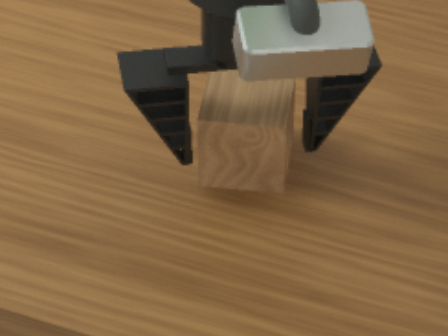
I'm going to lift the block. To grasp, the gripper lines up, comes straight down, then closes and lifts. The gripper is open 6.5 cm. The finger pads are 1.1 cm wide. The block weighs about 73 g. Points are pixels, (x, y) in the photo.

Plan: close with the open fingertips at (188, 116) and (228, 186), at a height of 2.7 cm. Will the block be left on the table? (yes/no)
yes
